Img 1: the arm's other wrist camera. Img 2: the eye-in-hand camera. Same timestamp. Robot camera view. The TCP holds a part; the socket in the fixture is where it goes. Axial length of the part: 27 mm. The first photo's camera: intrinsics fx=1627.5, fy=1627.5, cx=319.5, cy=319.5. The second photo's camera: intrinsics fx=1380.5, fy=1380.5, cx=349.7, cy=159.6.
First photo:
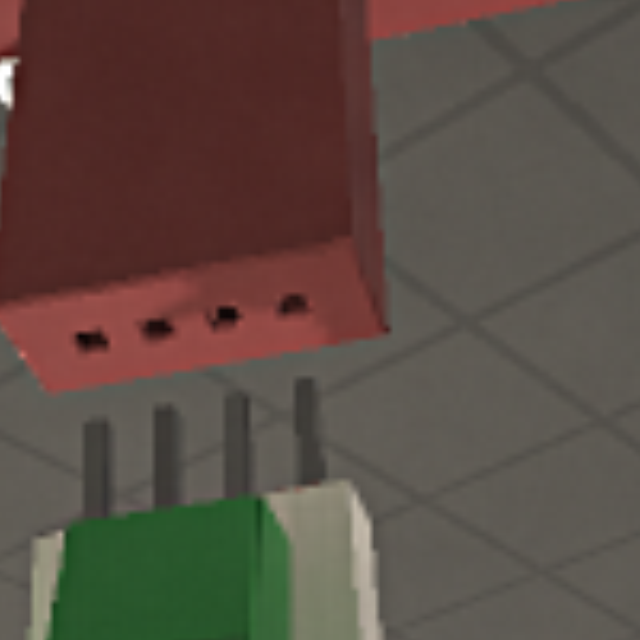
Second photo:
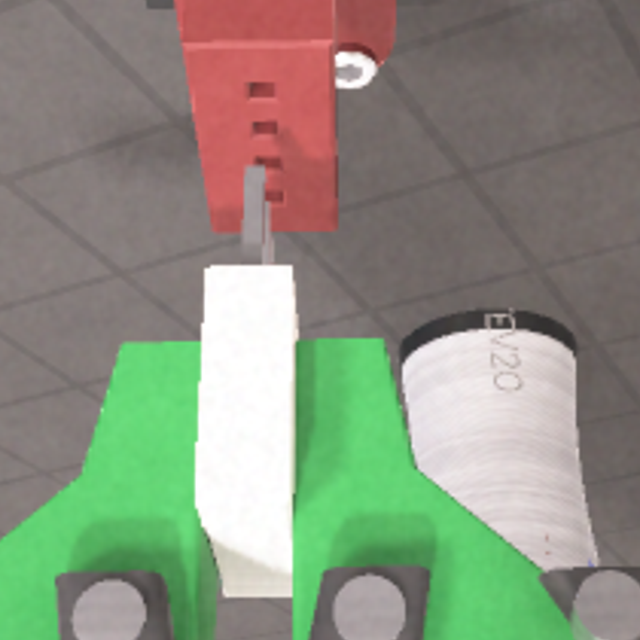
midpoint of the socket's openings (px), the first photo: x=191, y=324
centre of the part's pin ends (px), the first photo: x=201, y=404
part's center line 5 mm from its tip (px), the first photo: x=202, y=465
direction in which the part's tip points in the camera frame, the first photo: [-0.06, -0.80, 0.60]
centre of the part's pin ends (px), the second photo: x=262, y=222
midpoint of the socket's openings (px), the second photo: x=267, y=148
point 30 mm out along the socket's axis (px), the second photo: x=258, y=488
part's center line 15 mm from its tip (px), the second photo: x=257, y=392
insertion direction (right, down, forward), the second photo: [-0.01, -0.81, 0.58]
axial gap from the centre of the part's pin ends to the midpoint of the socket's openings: 6.9 mm
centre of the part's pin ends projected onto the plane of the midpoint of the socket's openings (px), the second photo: x=264, y=154
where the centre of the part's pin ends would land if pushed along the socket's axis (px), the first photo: x=202, y=325
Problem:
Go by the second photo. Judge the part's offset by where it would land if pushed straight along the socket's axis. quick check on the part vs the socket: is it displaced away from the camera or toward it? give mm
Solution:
away from the camera, 0.8 mm
